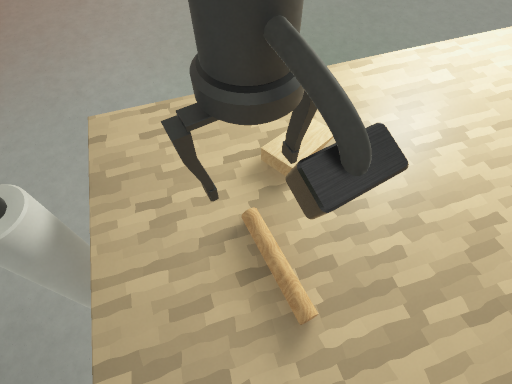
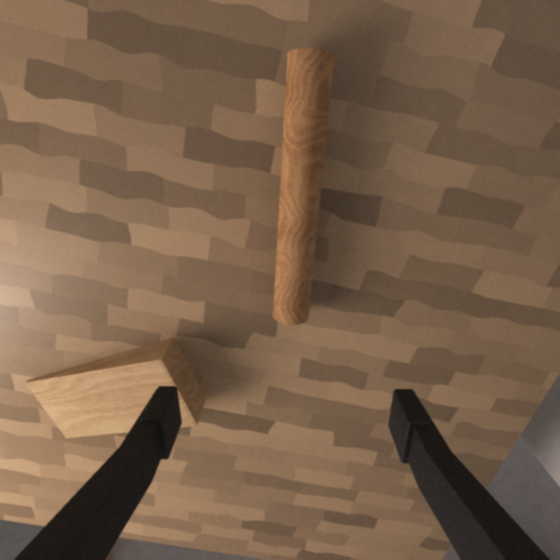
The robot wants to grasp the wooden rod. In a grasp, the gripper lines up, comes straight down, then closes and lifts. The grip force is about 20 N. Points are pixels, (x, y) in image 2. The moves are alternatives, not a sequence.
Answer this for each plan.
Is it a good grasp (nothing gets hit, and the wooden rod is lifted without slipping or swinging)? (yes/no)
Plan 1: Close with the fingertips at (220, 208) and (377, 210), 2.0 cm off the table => no
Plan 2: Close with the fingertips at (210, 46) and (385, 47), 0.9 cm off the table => yes
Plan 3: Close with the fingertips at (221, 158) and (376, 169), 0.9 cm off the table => yes
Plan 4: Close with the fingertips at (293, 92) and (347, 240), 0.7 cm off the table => no
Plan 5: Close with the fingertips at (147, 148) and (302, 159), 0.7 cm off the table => no
